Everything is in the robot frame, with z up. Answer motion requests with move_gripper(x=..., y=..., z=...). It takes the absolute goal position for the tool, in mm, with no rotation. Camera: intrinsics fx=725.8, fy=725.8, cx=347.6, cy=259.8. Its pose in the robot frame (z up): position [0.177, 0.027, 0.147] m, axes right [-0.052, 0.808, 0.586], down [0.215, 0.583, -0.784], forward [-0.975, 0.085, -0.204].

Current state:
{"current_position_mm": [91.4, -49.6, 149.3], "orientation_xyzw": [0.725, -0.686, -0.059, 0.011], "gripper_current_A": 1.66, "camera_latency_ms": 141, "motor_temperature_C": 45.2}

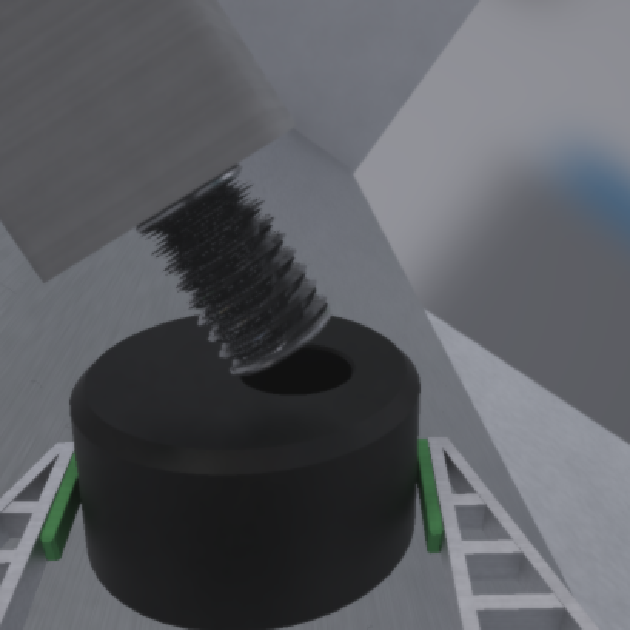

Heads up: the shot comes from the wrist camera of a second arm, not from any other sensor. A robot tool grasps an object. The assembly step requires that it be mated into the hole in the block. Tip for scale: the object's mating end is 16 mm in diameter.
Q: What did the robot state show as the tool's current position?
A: [91.4, -49.6, 149.3]
